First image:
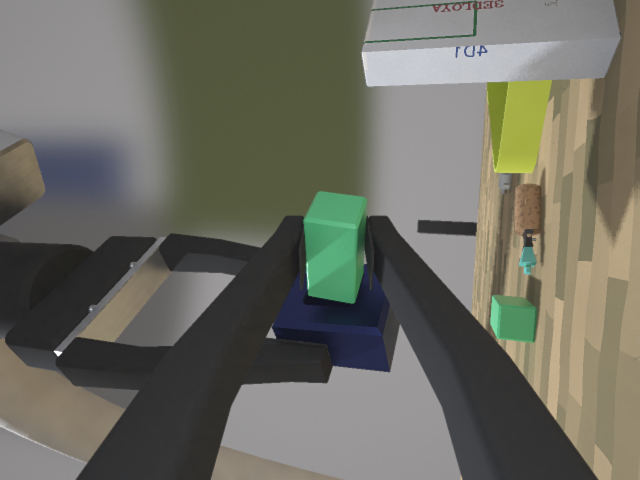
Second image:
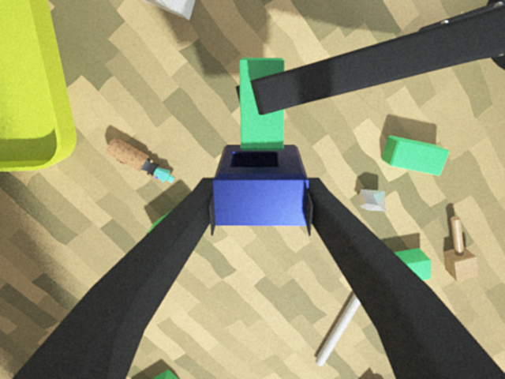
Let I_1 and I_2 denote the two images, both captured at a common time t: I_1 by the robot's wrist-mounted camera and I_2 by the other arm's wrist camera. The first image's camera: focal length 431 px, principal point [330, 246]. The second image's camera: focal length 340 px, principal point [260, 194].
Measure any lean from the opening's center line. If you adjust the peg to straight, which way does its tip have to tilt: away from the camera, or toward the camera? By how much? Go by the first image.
Toward the camera, 5 degrees
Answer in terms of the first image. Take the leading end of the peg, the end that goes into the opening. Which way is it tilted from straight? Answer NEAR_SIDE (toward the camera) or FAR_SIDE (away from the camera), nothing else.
FAR_SIDE
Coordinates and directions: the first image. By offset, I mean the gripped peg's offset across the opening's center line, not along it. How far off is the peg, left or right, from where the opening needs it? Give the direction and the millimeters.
1.2 mm right
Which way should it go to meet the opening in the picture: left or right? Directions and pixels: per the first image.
Left
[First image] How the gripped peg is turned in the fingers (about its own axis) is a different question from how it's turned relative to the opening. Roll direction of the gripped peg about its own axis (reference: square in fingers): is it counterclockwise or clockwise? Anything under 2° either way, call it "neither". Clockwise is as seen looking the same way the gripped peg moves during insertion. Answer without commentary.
clockwise
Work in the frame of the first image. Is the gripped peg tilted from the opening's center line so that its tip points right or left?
left
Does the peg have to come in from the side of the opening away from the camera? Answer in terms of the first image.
No
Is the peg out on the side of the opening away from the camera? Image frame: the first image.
No
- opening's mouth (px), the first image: [334, 286]
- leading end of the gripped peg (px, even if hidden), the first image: [336, 284]
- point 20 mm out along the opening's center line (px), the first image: [324, 251]
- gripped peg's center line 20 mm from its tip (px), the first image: [336, 249]
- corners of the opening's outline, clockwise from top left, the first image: [317, 268], [364, 270], [352, 306], [302, 303]
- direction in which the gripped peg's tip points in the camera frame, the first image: [0.01, 0.77, 0.64]
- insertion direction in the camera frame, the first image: [0.21, 0.78, 0.59]
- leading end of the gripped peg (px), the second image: [261, 148]
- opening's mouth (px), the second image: [254, 158]
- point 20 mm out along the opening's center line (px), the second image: [254, 117]
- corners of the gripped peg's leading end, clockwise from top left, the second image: [243, 146], [278, 146], [280, 150], [243, 150]
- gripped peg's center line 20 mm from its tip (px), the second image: [261, 106]
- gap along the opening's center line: 4.2 mm
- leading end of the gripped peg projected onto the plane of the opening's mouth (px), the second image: [261, 156]
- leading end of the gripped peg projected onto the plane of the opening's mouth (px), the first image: [338, 292]
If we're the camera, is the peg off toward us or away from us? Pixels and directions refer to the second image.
away from us
